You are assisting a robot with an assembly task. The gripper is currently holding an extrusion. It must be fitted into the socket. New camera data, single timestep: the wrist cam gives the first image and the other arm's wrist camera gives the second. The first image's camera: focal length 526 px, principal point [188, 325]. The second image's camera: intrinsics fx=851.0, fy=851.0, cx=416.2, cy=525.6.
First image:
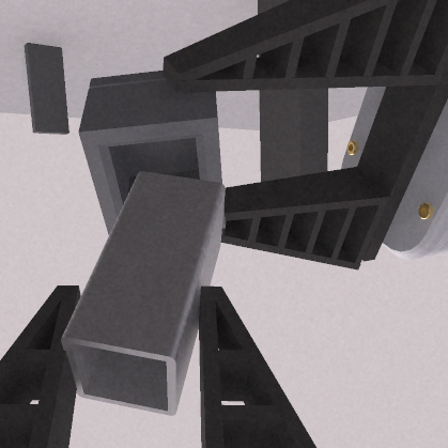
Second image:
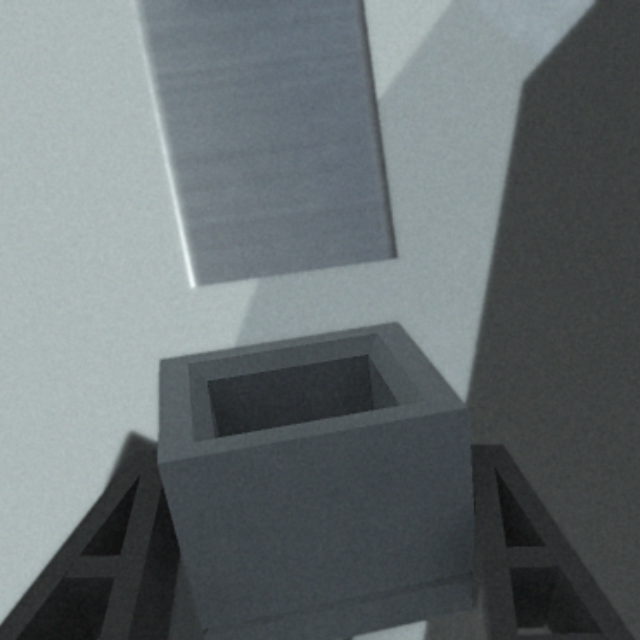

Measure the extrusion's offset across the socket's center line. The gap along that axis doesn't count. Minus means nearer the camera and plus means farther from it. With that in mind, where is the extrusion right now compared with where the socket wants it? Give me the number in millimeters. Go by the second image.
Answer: -5.9 mm
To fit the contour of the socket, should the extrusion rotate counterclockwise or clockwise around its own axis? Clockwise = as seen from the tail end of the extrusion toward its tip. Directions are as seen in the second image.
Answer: counterclockwise
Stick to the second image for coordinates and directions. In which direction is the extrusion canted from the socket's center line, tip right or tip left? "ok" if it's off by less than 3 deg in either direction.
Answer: ok
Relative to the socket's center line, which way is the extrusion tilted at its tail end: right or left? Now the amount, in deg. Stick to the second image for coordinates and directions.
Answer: left, 1 deg
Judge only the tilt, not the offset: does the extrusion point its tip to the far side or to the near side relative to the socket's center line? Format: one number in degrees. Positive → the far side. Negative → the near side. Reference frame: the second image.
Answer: -13
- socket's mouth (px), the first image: [158, 184]
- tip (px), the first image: [180, 212]
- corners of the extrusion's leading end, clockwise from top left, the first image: [136, 170], [225, 183], [220, 250], [141, 238]
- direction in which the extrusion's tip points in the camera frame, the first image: [0.22, -0.77, 0.61]
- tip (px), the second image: [297, 271]
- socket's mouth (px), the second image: [297, 380]
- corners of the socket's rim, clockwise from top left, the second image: [203, 366], [366, 339], [404, 397], [211, 431]
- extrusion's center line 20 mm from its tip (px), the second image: [261, 58]
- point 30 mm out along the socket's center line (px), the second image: [251, 100]
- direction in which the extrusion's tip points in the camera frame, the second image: [0.13, 0.94, 0.32]
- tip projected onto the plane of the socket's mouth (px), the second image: [316, 396]
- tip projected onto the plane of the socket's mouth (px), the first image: [180, 177]
